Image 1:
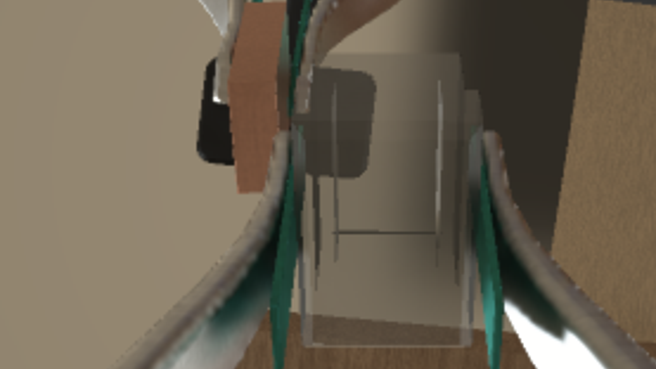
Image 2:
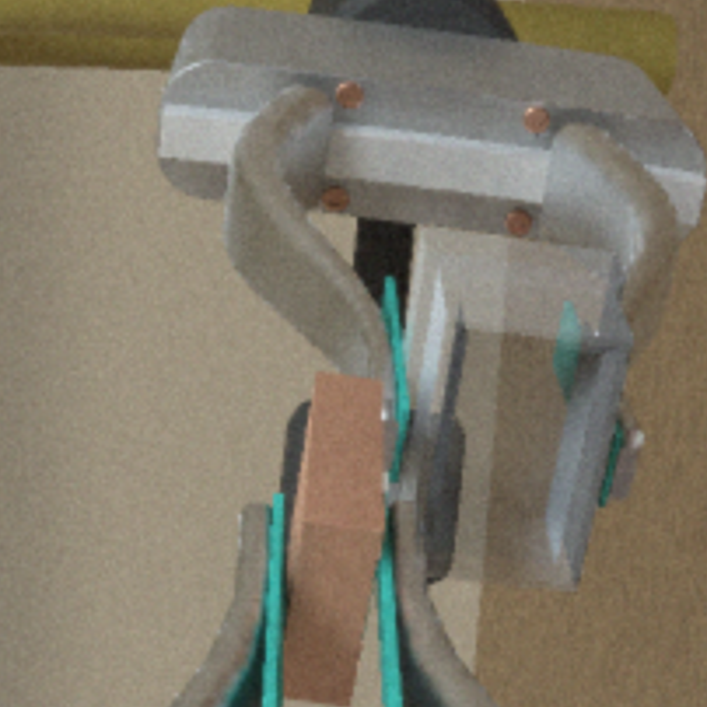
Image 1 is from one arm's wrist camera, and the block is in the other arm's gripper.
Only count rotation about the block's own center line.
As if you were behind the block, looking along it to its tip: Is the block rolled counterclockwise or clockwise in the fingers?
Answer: Clockwise
